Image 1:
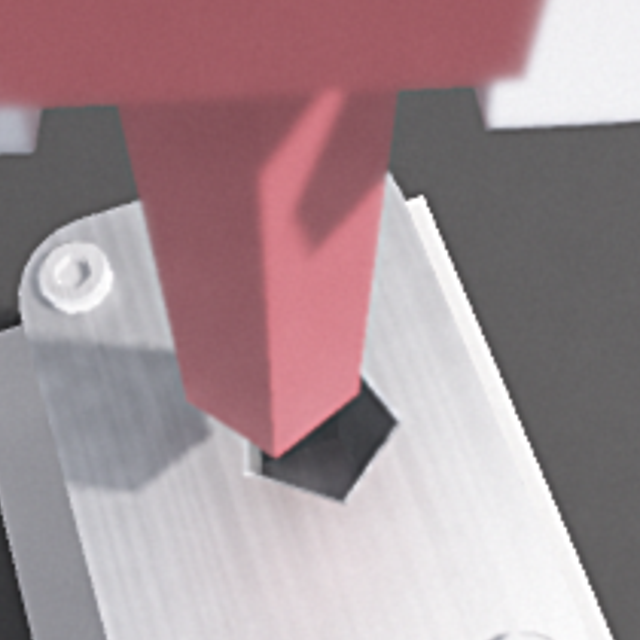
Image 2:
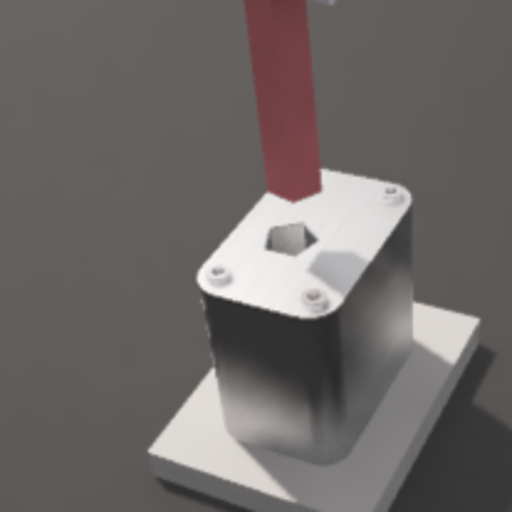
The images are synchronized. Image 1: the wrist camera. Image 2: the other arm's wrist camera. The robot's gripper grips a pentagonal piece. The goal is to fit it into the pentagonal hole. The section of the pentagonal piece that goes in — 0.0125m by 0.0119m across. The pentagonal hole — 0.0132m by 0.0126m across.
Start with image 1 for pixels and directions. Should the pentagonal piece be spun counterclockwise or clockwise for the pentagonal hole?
Counterclockwise
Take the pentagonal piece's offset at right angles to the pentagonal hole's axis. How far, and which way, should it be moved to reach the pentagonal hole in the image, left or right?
3.1 mm right
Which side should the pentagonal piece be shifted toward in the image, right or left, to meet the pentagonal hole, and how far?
Right, 3.1 mm
